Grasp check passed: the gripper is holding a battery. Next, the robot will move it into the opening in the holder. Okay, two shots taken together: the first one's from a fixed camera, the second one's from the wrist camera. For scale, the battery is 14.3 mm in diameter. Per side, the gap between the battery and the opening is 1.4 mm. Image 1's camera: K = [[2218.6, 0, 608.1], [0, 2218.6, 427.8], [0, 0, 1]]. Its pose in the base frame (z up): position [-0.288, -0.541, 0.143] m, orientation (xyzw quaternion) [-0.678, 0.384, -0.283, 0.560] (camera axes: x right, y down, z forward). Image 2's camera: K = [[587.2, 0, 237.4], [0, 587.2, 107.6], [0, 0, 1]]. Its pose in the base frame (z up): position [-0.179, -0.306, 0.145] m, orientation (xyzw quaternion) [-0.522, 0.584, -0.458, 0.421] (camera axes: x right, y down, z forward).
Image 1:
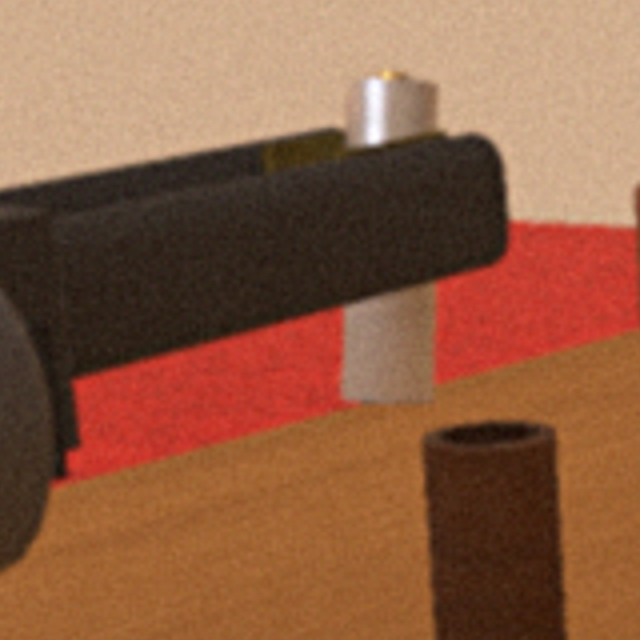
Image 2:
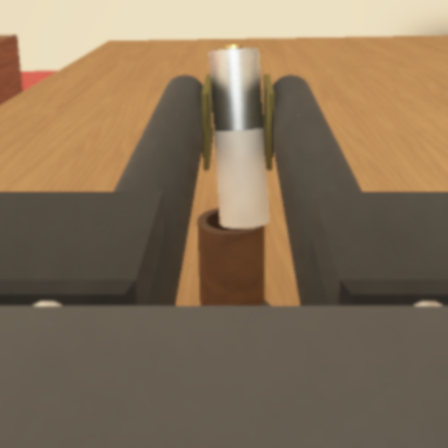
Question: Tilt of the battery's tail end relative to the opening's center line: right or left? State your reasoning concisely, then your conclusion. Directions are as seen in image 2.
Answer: Tip at (244, 222)
50 mm back along its center line: (233, 49)
If it were straight, that would be at (243, 50)
The difference has a component of 9.1 px left
At about 3.61 px/mm, that's 9.1 / 3.61 = 2.5 mm
Its tail end leans asin(2.5 / 50) = 3° that way, so its tip points right
Answer: left
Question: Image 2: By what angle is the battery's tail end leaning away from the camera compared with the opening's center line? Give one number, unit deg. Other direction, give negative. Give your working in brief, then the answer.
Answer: If it were straight, the battery would be seen about 66° from end-on
It's seen about 76° from end-on
Its tail end leans 76 - 66 = 10° away from the camera, so its tip points towards the camera
Answer: 10
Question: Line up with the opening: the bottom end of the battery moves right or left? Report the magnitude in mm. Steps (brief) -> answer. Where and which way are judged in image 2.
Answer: Tip at (244, 222), opening at (230, 219)
Gap along the axis ≈ 11.3 mm
Pushed straight in, it lands at (245, 258)
Its miss has a component of 13.7 px right
Scale that way ≈ 3.16 px/mm
Offset = 13.7 / 3.16 = 4.3 mm
Answer: 4.3 mm left
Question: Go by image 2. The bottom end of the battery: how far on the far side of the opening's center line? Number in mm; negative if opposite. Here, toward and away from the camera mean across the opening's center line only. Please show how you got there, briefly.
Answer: Image 2: tip at (244, 222), opening at (230, 219)
Image 1: tip at (388, 402), opening at (489, 434)
Let g be the gap along the axis, d the offset away from image 2's camera, and s the offset to the right in image 2
s ≈ 4.4 mm
In image 2 it looks -1.0 mm out along the axis: 0.91 g + 0.4 d = -1.0
In image 1 it looks -15.5 mm across the axis (right is positive): 0.67 d + 0.74 s = -15.5
Solving: g = 11.2 mm, d = -28.0 mm
Answer: -28.0
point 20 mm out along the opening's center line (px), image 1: (482, 317)
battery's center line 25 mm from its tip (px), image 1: (390, 242)
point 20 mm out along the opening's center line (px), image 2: (230, 163)
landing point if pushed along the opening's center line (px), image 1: (393, 471)
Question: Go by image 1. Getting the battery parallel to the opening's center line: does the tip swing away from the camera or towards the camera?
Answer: away
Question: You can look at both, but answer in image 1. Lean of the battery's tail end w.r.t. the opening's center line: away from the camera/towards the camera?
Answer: away
